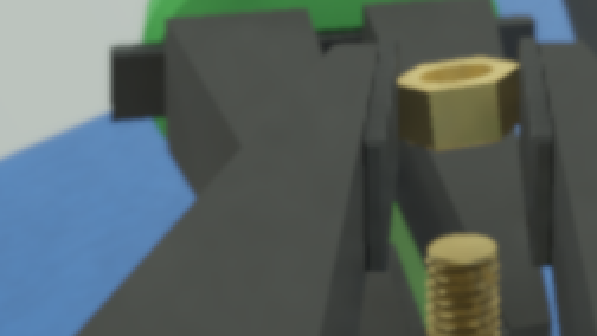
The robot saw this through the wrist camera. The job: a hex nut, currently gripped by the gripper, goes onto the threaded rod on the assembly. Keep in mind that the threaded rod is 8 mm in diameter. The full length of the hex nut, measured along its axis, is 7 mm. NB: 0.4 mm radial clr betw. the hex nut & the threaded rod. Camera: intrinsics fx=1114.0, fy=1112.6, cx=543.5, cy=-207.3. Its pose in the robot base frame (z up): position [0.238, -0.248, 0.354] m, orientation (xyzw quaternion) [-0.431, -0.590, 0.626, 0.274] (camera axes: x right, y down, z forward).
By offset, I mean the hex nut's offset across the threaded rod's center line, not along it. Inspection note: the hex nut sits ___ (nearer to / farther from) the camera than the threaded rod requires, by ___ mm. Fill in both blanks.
Farther from, 7 mm
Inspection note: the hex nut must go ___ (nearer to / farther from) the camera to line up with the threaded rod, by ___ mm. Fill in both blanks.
Nearer to, 7 mm
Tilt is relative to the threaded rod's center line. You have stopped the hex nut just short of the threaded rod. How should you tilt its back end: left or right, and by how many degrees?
Right, 5.6°
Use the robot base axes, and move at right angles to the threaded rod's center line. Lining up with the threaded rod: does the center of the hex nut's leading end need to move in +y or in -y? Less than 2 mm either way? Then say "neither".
+y
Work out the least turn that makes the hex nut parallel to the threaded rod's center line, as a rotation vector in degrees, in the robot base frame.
[-4, -3, 0]
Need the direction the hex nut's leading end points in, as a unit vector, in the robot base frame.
[0.13, -0.07, -0.99]
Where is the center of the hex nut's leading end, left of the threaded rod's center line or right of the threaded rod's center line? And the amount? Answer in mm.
0 mm
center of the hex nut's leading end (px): (462, 131)
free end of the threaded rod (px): (463, 247)
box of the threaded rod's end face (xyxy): [428, 234, 497, 261]
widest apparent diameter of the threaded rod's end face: 70 px
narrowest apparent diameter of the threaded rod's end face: 27 px
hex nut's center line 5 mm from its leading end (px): (458, 88)
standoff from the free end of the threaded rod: 11 mm
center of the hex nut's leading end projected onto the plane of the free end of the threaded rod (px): (462, 225)
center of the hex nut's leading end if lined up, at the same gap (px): (463, 148)
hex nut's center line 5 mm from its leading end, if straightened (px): (462, 88)
